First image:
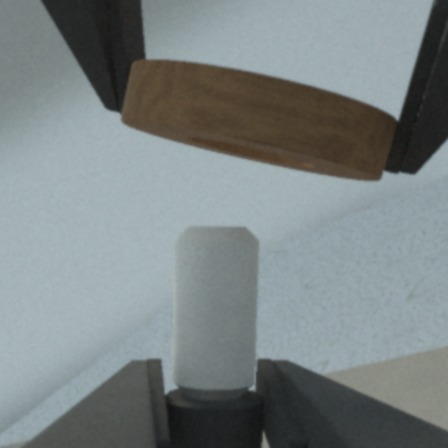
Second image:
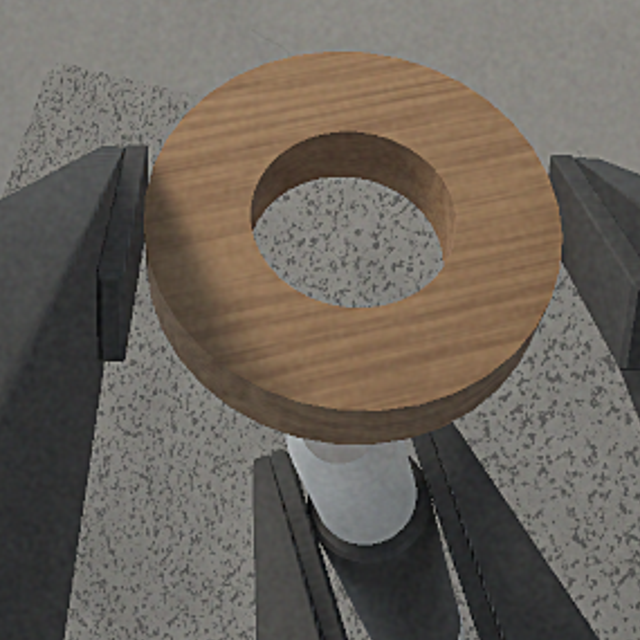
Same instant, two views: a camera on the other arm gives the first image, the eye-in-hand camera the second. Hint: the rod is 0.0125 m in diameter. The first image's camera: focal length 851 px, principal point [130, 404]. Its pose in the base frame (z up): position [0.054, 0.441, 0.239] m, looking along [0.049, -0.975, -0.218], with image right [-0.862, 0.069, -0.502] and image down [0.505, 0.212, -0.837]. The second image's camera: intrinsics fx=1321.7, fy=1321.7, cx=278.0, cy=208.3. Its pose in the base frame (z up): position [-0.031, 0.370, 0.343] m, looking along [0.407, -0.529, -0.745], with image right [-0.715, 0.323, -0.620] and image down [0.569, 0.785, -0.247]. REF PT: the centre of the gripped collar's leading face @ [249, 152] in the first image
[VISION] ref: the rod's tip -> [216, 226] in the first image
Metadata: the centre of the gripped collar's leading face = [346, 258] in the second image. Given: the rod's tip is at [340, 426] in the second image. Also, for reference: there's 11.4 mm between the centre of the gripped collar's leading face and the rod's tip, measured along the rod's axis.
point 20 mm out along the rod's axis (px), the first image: [219, 82]
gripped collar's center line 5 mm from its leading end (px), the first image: [257, 119]
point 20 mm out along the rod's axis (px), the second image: [311, 350]
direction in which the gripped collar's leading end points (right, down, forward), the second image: [-0.04, 0.53, 0.85]
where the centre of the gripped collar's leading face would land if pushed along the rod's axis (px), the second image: [359, 306]
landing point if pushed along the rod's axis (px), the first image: [247, 225]

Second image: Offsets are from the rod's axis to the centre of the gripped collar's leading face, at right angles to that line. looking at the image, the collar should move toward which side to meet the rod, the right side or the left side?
the left side

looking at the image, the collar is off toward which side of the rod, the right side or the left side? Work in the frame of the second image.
the right side

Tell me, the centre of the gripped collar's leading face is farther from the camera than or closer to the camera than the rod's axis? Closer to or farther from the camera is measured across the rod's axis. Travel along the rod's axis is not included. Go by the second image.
farther

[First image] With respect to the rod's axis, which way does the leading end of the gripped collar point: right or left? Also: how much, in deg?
left, 13 deg

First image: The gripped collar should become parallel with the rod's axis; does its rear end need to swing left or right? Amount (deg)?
left, 13 deg
